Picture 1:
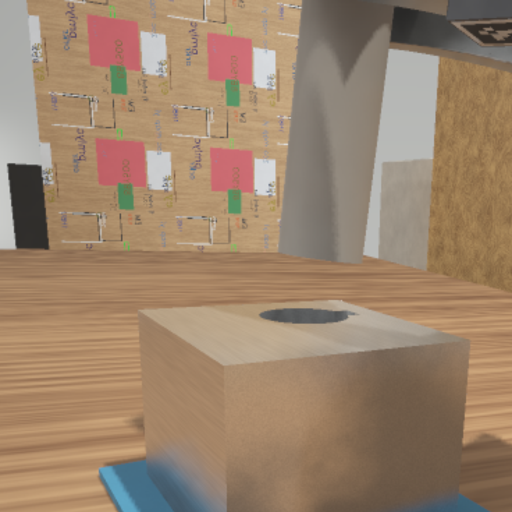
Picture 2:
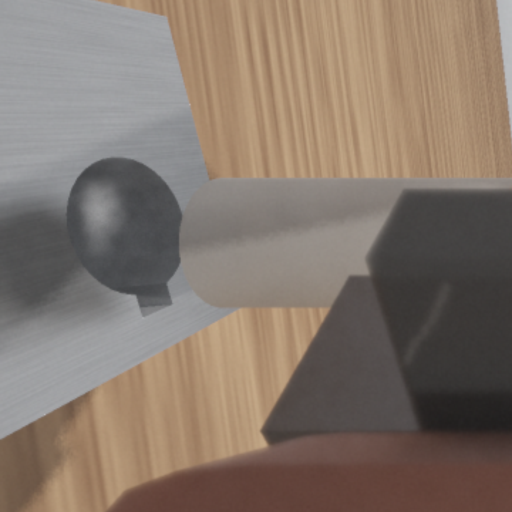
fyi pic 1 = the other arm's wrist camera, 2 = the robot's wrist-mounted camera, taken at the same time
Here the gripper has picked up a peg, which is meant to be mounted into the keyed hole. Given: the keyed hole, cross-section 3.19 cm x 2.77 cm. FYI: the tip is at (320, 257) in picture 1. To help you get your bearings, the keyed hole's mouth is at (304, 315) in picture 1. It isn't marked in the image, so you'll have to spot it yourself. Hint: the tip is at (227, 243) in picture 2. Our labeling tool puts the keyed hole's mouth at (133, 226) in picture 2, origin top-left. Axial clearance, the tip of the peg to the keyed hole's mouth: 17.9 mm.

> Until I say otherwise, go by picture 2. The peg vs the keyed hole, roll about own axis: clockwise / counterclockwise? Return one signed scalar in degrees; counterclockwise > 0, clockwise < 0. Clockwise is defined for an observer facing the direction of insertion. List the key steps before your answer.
Across its tip, its midline runs from (196, 294) to (253, 199)
Matched to the keyed hole, that would run from (180, 258) to (264, 230)
So it's rolled about 35° counterclockwise
Final answer: +35

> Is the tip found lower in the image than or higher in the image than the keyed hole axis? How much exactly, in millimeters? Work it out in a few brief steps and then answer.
Tip at (227, 243), keyed hole at (133, 226)
Gap along the axis ≈ 17.9 mm
Pushed straight in, it lands at (140, 251)
Its miss has a component of 26.3 px down in the image
Scale that way ≈ 4.99 px/mm
Offset = 26.3 / 4.99 = 5.3 mm
Final answer: Lower, 5.3 mm

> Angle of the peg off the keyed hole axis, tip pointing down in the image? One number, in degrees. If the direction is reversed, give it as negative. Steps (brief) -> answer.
Tip at (227, 243)
20 mm back along its center line: (326, 243)
If it were straight, that would be at (325, 233)
The difference has a component of 10.0 px down in the image
At about 4.95 px/mm, that's 10.0 / 4.95 = 2.0 mm
Its back end leans asin(2.0 / 20) = 6° that way, so its tip points up in the image
Final answer: -6
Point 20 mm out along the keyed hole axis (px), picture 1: (304, 250)
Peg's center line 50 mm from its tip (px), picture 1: (339, 86)
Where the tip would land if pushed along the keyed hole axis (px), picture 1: (319, 314)

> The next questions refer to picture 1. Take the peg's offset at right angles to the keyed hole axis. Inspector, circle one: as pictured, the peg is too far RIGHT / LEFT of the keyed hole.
Right

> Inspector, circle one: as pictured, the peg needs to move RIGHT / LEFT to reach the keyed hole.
Left
